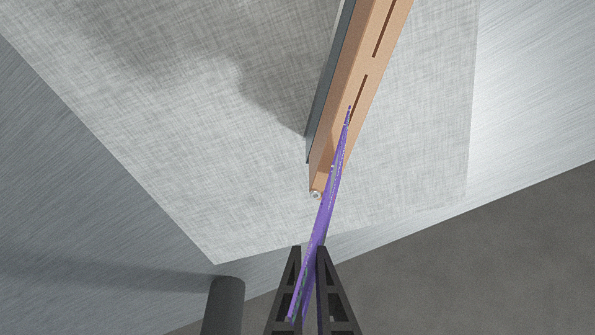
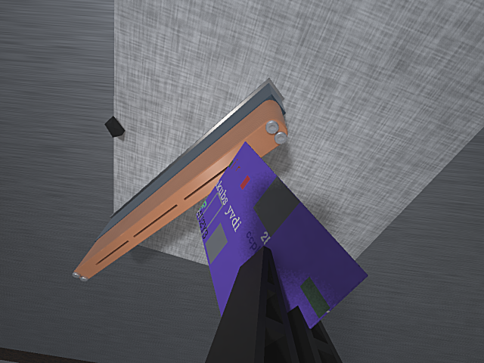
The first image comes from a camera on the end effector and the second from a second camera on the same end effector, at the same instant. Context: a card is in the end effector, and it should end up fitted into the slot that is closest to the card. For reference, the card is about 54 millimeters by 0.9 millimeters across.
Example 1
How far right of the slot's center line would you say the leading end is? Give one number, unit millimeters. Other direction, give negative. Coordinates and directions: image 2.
4.5
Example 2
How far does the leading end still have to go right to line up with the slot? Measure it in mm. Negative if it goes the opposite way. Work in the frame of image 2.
-4.5
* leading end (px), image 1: (344, 147)
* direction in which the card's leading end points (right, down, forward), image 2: [-0.32, -0.51, 0.80]
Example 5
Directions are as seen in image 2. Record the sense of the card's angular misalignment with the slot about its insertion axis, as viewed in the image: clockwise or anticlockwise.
anticlockwise
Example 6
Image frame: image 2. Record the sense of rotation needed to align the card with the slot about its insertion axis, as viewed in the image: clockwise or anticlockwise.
clockwise
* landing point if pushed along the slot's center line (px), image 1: (342, 139)
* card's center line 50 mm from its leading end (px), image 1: (320, 234)
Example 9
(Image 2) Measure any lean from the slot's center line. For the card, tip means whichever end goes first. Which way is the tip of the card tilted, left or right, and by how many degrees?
Left, 20 degrees
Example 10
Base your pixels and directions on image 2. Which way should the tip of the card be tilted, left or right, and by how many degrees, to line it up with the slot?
Right, 20 degrees
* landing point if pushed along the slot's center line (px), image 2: (221, 171)
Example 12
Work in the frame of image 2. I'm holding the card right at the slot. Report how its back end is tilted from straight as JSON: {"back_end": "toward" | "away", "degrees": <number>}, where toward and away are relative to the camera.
{"back_end": "toward", "degrees": 8}
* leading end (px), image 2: (219, 179)
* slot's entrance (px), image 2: (212, 179)
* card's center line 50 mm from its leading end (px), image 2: (249, 243)
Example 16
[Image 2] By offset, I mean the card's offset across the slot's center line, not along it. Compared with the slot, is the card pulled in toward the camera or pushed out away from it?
Pulled in
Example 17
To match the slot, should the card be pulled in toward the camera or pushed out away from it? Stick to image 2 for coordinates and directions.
Pushed out
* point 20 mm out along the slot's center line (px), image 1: (352, 146)
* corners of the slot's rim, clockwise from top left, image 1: (364, 76), (367, 76), (333, 166), (330, 165)
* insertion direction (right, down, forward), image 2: [0.05, -0.57, 0.82]
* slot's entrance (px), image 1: (347, 126)
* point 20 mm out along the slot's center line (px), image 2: (206, 199)
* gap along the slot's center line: 8.5 mm
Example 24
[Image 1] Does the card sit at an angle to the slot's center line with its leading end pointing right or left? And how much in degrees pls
right, 20°
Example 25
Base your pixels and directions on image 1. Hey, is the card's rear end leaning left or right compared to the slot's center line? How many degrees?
left, 20°
